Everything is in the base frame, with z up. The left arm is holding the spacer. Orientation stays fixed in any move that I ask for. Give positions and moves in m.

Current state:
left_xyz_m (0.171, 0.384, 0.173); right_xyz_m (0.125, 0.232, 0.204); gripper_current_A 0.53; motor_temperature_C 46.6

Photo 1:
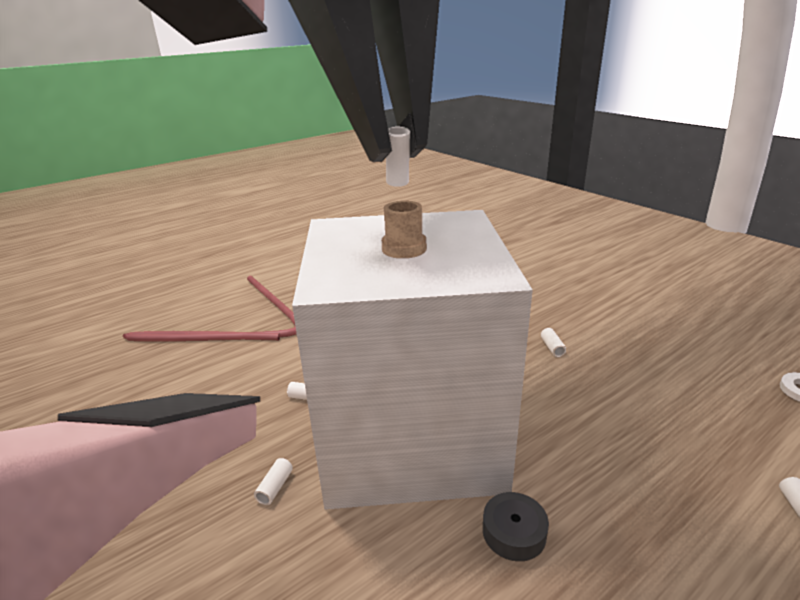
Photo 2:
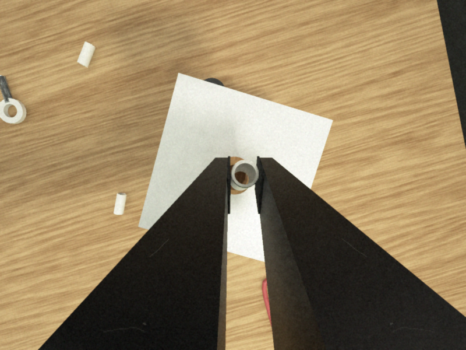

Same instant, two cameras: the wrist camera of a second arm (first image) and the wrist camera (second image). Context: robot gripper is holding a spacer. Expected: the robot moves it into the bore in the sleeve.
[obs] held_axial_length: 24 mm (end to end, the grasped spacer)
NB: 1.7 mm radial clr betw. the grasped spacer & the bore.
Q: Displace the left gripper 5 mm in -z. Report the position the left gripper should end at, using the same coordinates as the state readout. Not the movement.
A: (0.171, 0.384, 0.168)
